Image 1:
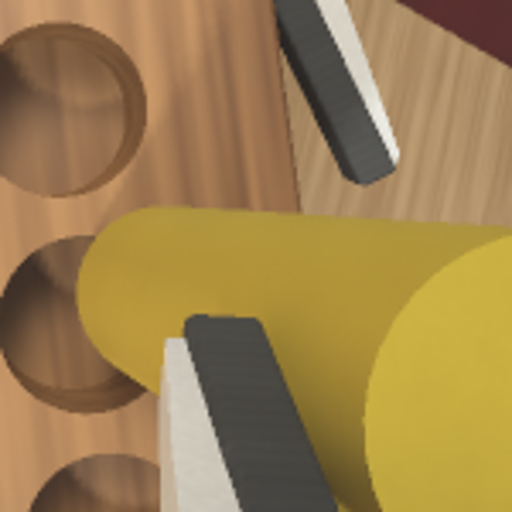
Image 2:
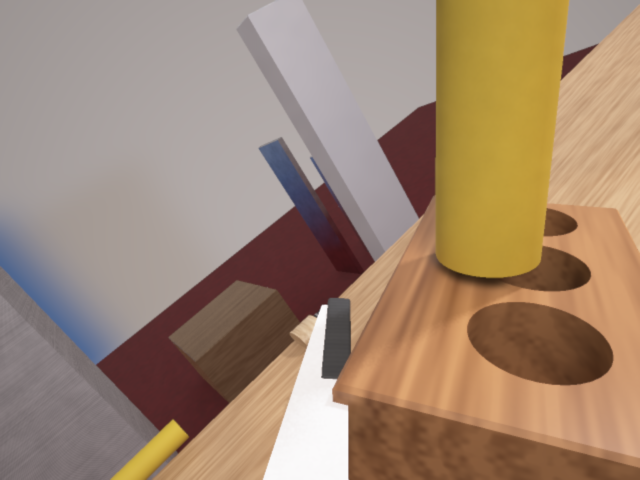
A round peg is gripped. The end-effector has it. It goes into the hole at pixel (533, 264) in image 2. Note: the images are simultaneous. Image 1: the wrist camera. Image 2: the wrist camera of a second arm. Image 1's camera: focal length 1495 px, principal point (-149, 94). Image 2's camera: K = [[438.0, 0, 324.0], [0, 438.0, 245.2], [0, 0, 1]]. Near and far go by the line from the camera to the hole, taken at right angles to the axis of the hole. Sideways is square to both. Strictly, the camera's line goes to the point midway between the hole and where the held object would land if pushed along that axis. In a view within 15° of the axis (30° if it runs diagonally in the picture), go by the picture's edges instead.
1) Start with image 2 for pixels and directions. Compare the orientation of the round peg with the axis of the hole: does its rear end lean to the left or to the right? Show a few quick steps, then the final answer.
Tip at (486, 253)
30 mm back along its center line: (493, 118)
If it were straight, that would be at (502, 118)
The difference has a component of 9.2 px to the left
At about 5.37 px/mm, that's 9.2 / 5.37 = 1.7 mm
Its rear end leans asin(1.7 / 30) = 3° that way, so its tip points to the right
Final answer: left
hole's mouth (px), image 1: (85, 324)
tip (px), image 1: (164, 293)
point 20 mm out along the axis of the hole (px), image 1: (102, 341)
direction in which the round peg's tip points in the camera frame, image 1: [0.00, 0.06, 1.00]
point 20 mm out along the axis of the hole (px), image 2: (547, 180)
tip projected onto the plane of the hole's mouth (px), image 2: (485, 265)
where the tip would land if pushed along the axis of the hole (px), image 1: (160, 291)
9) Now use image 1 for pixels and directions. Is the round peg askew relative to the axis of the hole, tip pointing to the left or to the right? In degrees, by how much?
3 deg left
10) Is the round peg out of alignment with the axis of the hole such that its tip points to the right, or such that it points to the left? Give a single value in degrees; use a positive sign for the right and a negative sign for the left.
-3
